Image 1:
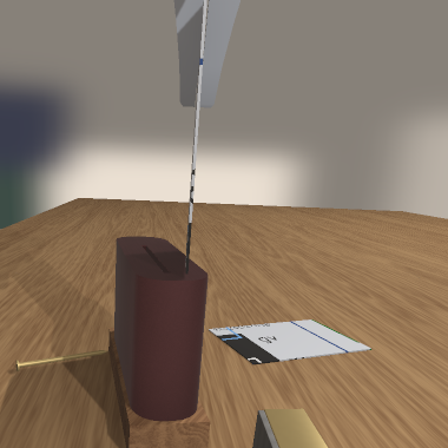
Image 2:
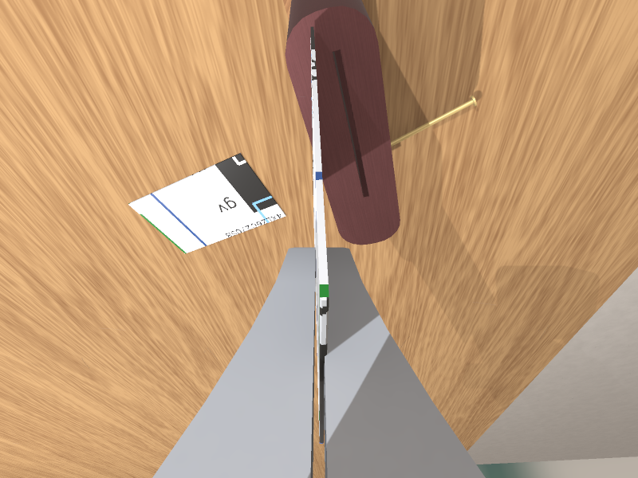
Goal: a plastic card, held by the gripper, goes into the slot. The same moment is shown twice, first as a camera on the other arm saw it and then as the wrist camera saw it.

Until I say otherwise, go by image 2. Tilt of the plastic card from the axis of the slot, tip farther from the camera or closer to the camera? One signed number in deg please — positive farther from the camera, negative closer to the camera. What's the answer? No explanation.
0
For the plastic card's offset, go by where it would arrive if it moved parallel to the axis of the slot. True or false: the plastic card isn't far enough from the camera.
True
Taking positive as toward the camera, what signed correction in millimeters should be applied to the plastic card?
-8.2 mm
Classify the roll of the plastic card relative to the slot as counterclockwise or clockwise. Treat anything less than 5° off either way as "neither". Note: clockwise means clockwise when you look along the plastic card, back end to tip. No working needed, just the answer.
clockwise
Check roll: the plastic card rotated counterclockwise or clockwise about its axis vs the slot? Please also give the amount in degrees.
clockwise, 15°
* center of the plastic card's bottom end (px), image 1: (187, 258)
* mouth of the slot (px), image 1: (154, 257)
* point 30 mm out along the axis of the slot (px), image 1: (157, 184)
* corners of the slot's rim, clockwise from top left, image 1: (141, 245), (146, 245), (170, 272), (164, 272)
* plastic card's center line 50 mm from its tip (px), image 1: (195, 127)
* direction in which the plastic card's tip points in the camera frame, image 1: [-0.04, 0.97, 0.26]
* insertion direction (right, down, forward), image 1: [-0.04, 0.96, 0.26]
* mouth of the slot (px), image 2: (353, 136)
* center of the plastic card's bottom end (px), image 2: (313, 121)
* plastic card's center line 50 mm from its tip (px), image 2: (316, 230)
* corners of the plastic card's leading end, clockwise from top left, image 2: (310, 32), (313, 32), (315, 184), (312, 184)
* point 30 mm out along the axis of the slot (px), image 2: (364, 191)
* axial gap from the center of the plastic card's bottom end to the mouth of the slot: 1.4 mm
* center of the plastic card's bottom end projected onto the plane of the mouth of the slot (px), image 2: (313, 118)
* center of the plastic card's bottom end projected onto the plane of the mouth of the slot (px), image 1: (186, 262)
